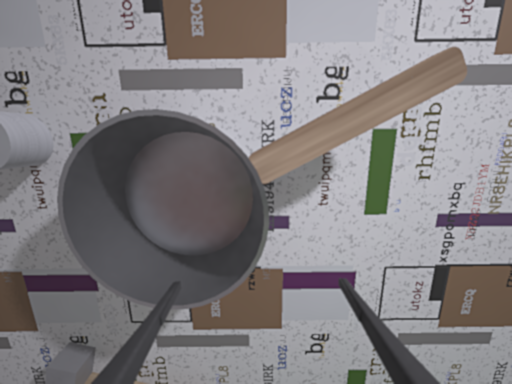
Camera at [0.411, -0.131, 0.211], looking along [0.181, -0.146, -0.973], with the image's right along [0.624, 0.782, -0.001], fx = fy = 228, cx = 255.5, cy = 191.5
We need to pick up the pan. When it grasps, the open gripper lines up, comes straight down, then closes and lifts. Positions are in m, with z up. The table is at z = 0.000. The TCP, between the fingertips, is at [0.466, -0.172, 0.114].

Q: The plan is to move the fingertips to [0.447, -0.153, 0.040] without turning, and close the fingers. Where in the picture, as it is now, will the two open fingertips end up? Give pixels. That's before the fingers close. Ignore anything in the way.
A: [213, 193] and [311, 191]

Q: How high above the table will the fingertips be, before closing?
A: 0.040 m

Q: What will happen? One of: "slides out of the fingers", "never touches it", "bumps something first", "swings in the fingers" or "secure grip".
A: swings in the fingers
